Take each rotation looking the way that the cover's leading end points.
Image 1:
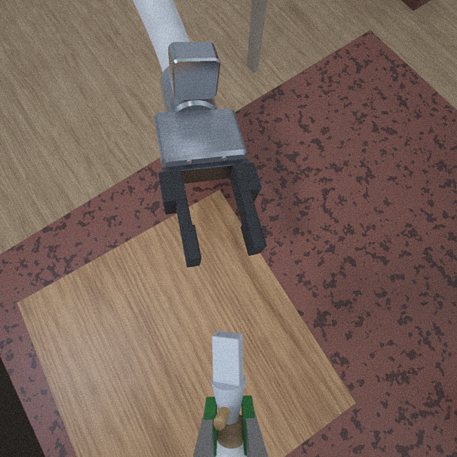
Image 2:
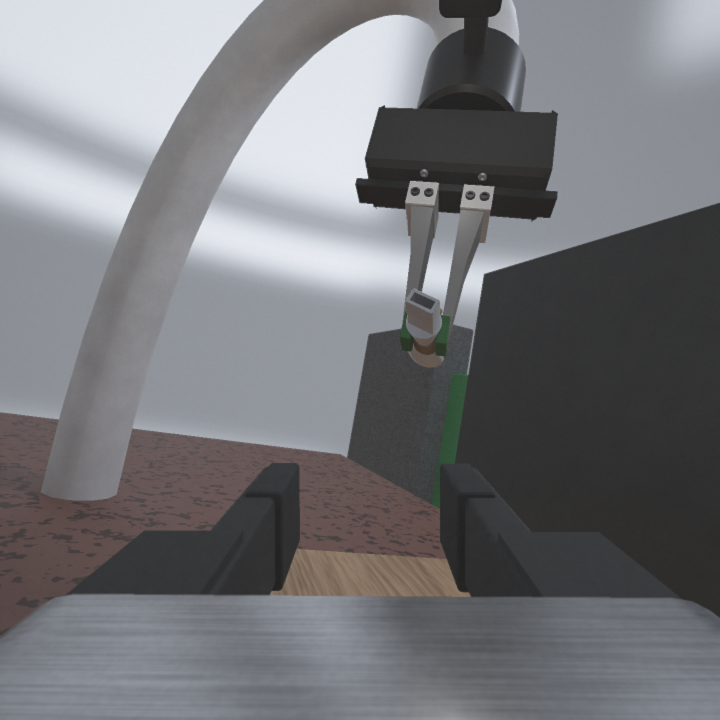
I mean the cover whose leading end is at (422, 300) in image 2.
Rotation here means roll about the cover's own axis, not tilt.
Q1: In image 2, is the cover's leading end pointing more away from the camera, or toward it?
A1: toward

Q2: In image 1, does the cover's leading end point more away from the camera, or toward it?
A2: toward

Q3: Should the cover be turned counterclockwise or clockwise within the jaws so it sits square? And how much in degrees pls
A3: clockwise, 19°

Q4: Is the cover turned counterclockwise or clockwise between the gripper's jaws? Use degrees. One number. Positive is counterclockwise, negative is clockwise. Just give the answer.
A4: 19
